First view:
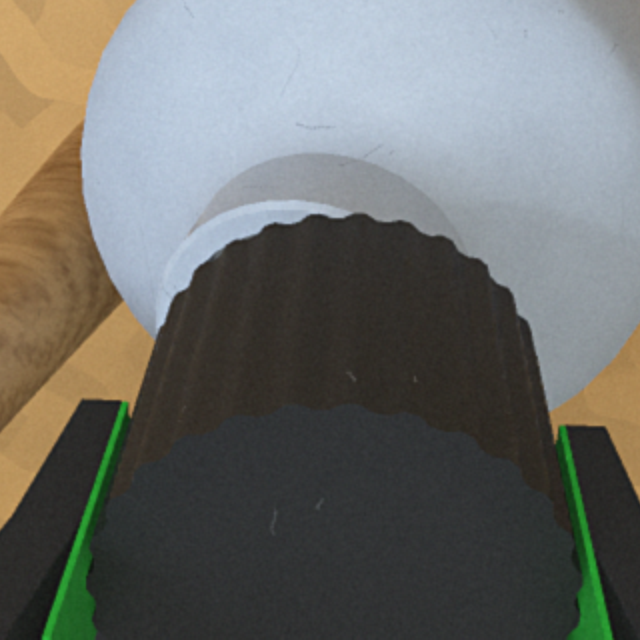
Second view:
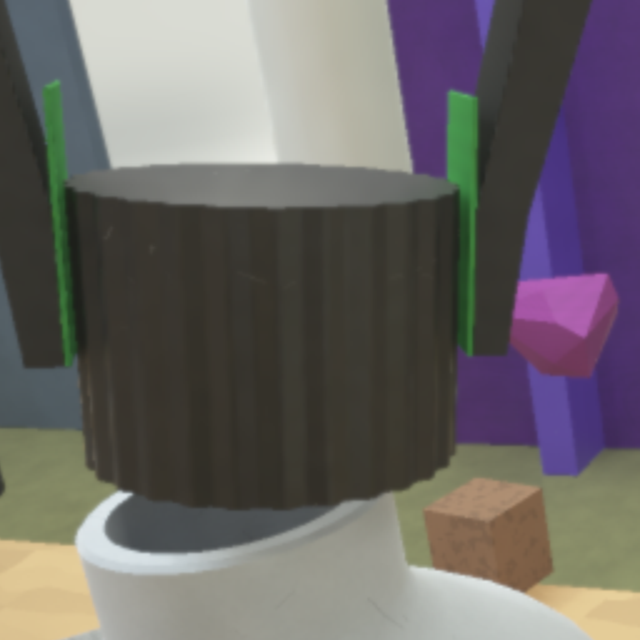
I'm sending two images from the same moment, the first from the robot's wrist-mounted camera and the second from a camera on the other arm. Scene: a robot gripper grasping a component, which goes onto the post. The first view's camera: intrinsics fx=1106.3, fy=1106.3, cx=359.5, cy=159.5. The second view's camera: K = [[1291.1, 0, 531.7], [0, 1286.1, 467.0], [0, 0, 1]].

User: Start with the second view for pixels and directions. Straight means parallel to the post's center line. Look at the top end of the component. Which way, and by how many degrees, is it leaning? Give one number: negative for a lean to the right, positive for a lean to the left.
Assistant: -10°
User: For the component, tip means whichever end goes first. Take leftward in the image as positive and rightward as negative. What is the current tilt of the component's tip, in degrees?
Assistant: 10°
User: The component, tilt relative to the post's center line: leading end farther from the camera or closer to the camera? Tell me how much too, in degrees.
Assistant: 0 deg
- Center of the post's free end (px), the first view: (304, 345)
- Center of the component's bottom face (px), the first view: (345, 381)
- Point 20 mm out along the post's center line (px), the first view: (255, 462)
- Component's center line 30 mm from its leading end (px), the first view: (333, 601)
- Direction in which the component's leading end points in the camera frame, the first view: [0.02, -0.44, 0.90]
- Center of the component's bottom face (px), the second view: (275, 447)
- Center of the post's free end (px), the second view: (234, 497)
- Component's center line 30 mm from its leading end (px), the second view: (267, 182)
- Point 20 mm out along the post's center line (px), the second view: (194, 332)
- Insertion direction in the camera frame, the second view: [0.13, 0.92, 0.36]
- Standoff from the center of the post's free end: 5.0 mm
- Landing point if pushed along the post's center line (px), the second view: (284, 487)
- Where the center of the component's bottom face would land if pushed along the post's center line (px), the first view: (354, 354)
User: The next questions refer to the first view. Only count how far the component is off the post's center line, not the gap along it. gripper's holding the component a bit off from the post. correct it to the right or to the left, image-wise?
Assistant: to the left
